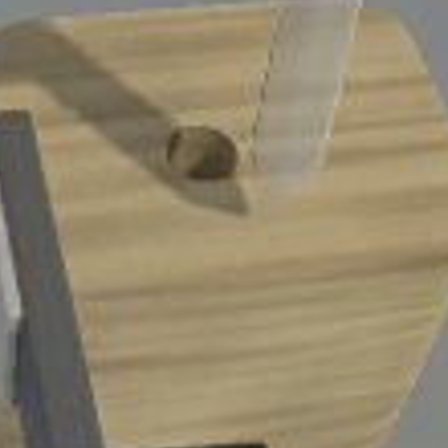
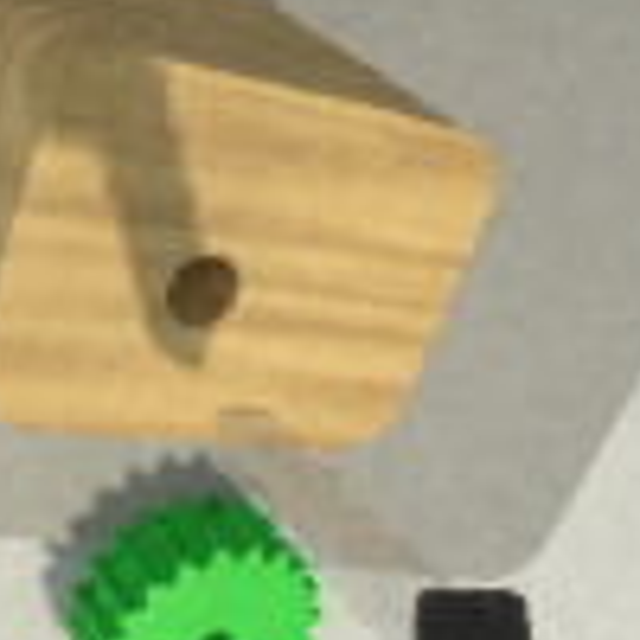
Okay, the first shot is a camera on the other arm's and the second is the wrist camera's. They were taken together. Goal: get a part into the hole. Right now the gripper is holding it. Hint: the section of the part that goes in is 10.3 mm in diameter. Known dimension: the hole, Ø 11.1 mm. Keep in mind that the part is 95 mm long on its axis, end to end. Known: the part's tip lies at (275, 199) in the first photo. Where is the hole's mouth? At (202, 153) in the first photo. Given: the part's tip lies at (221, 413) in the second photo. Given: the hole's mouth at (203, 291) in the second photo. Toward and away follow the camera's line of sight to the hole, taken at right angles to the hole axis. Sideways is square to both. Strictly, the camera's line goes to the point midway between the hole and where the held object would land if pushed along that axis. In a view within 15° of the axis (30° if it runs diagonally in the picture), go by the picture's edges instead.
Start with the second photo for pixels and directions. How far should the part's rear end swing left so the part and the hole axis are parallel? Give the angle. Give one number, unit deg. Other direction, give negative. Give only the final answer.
3
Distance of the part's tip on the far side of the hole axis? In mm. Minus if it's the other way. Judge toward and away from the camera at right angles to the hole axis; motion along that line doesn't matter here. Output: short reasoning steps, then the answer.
The second photo: tip at (221, 413), hole at (203, 291)
The first photo: tip at (275, 199), hole at (202, 153)
Let g be the gap along the axis, d the offset away from the second photo's camera, and s the offset to the right in the second photo
s ≈ -9.3 mm
In the second photo it looks 14.1 mm out along the axis: 0.61 g + 0.79 d + 0.03 s = 14.1
In the first photo it looks 11.7 mm across the axis (right is positive): 0.99 d + 0.13 s = 11.7
Solving: g = 6.7 mm, d = 13.0 mm
Answer: 13.0
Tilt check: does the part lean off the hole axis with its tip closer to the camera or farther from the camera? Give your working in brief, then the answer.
Tip at (221, 413)
30 mm back along its center line: (325, 521)
If it were straight, that would be at (324, 537)
The difference has a component of 10.8 px closer to the camera
At about 5.43 px/mm, that's 10.8 / 5.43 = 2.0 mm
Its rear end leans asin(2.0 / 30) = 4° that way, so its tip points farther from the camera
Answer: Farther
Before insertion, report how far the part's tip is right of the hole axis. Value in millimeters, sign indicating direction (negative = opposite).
-9.3
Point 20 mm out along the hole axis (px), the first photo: (228, 59)
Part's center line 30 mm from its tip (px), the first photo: (312, 38)
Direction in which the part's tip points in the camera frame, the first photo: [-0.01, 0.71, 0.71]
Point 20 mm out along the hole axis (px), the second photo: (270, 362)
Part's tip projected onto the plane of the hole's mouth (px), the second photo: (201, 389)
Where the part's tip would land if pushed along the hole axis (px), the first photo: (265, 228)
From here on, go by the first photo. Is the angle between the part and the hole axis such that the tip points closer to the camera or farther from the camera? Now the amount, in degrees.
Closer, 3 deg
